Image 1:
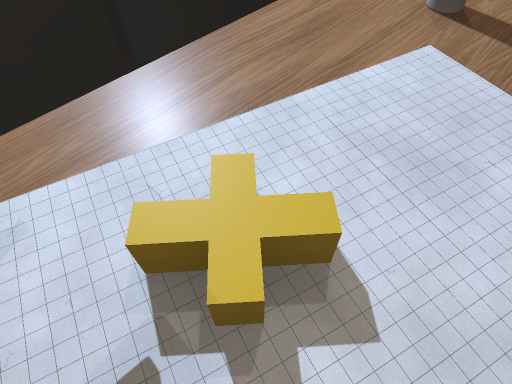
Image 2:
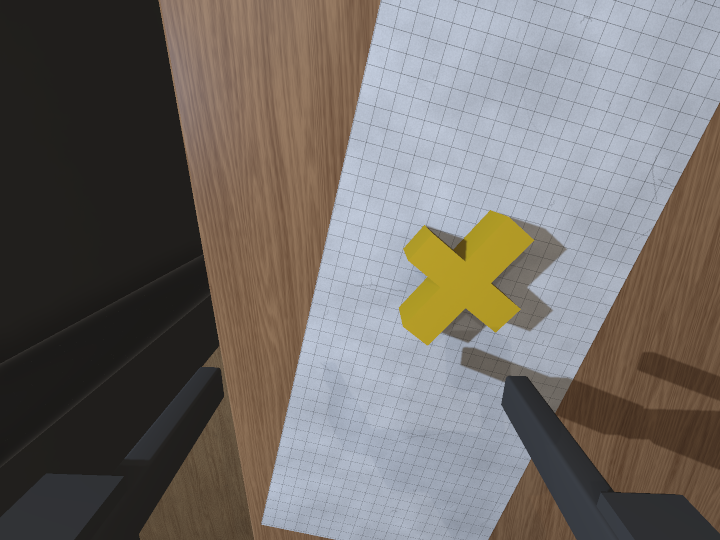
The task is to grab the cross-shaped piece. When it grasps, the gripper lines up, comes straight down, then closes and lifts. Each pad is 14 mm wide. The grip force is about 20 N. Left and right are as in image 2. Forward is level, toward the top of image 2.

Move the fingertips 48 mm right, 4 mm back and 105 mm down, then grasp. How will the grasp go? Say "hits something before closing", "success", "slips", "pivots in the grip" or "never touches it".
success

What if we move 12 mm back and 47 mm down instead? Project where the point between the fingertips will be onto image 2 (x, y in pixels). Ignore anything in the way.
(364, 349)

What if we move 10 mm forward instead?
(362, 364)

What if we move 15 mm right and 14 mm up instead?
(403, 414)

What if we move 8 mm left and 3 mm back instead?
(340, 392)

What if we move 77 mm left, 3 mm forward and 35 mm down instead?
(205, 332)

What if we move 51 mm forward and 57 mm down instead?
(364, 229)
